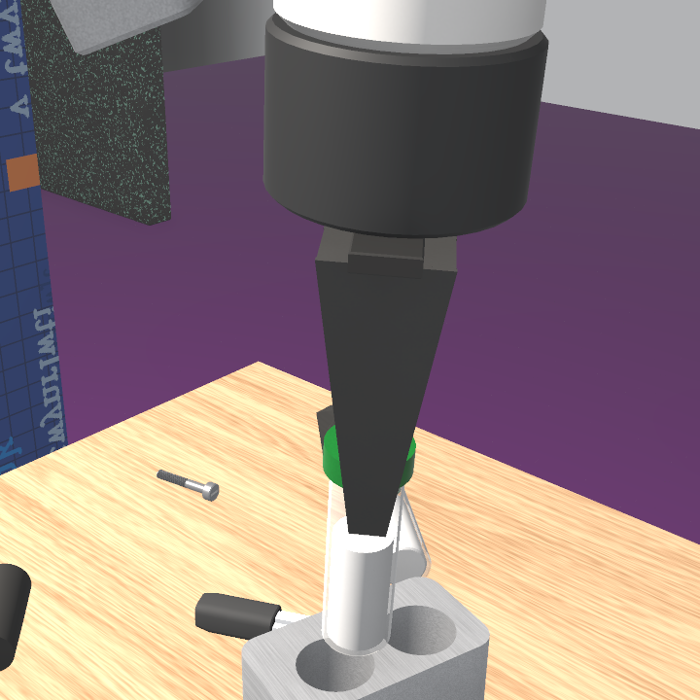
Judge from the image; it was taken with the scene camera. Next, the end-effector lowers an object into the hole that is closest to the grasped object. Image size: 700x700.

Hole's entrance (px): [335, 663]
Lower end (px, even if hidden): [355, 633]
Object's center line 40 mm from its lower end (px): [362, 546]
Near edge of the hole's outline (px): [334, 691]
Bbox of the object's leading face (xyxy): [325, 611, 386, 655]
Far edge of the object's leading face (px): [356, 611]
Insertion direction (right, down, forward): [-0.02, 0.91, 0.42]
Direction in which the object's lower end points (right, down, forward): [-0.05, 0.87, 0.48]
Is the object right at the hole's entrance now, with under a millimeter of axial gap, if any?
No
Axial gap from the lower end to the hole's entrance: 9.0 mm
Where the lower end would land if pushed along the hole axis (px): [355, 652]
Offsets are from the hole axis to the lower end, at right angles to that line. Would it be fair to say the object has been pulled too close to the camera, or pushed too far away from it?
pushed
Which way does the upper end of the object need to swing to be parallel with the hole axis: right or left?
Left
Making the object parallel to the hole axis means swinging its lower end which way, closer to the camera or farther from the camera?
Closer
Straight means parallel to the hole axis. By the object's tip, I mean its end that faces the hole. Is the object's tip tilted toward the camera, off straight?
No.
